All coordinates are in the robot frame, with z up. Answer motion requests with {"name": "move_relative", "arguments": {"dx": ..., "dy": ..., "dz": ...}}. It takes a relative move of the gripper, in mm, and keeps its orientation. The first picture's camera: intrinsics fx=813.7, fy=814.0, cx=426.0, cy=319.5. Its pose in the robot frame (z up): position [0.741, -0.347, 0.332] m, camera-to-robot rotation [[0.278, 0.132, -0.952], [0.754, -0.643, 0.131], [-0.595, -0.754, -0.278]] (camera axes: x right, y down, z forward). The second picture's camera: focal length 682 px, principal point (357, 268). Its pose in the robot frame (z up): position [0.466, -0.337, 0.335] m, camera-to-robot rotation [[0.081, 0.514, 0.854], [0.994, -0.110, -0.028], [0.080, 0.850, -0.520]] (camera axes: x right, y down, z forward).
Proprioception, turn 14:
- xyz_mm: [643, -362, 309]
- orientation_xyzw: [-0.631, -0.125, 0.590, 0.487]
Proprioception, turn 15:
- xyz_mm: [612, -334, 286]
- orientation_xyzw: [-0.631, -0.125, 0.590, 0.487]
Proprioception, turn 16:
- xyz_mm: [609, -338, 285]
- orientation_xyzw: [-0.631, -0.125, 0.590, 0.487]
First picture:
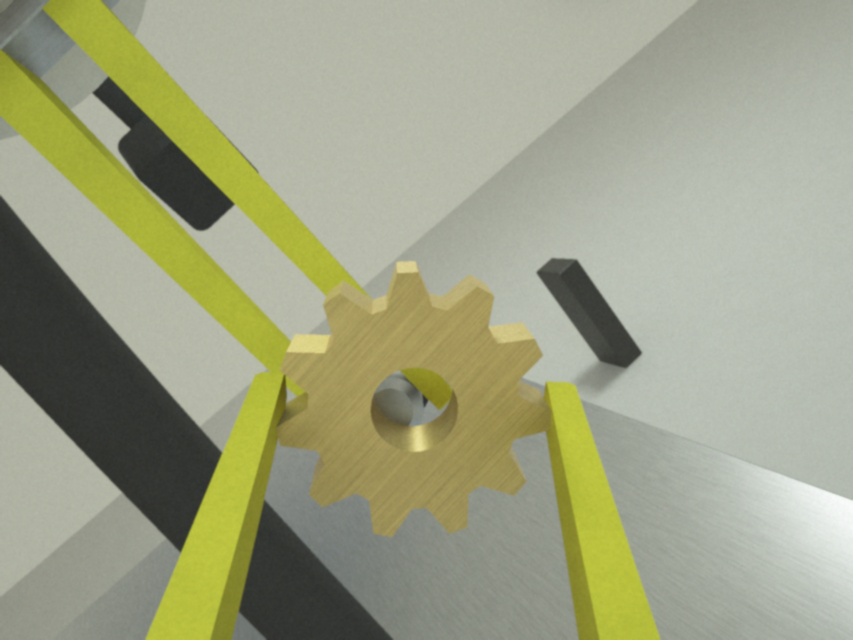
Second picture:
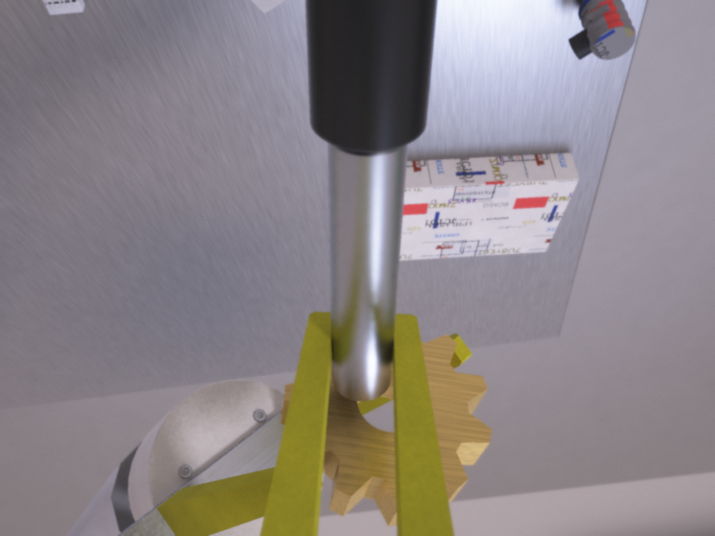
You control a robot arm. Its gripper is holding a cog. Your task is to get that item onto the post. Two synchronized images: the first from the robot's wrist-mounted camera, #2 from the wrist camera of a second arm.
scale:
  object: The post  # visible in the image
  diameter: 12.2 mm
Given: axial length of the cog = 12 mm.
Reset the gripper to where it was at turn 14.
{"name": "move_relative", "arguments": {"dx": 34, "dy": -24, "dz": 24}}
